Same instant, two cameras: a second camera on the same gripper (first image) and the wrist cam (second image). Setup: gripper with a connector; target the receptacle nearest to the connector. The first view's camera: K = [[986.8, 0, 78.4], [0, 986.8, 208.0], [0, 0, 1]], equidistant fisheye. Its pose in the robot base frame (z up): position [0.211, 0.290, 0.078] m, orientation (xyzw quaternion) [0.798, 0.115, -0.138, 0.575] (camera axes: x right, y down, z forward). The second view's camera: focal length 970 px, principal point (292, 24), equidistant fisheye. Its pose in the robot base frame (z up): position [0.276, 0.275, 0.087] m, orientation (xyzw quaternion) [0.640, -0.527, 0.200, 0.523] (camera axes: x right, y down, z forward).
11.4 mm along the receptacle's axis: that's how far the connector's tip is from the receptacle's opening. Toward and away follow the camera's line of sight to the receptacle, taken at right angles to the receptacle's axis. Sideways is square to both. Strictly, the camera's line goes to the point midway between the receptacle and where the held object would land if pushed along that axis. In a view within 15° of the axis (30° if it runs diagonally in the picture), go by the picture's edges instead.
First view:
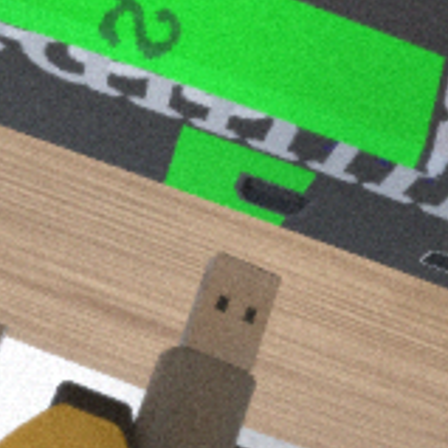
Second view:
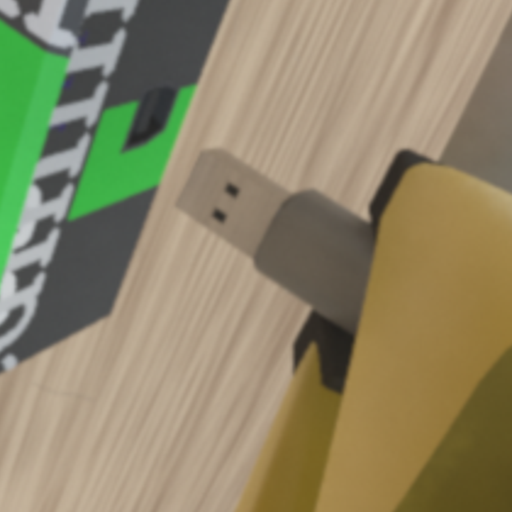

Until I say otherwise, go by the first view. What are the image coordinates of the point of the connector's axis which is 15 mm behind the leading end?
(200, 389)
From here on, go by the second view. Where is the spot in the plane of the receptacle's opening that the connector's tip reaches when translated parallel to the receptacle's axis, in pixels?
(133, 127)
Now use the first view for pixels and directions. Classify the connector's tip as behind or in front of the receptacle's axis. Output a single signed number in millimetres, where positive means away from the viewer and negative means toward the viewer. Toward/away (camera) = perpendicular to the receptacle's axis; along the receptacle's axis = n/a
-3.8
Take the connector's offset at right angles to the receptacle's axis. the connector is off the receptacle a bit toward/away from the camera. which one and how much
toward, 3.8 mm
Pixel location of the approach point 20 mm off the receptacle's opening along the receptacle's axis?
(222, 346)
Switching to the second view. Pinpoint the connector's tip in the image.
(202, 174)
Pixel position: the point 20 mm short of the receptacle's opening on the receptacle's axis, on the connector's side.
(277, 195)
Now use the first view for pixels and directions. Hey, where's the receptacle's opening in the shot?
(272, 197)
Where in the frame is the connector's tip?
(241, 269)
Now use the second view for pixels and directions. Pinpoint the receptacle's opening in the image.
(153, 114)
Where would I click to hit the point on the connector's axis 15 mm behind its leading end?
(303, 240)
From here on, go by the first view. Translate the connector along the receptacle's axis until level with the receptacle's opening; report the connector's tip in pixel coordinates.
(269, 184)
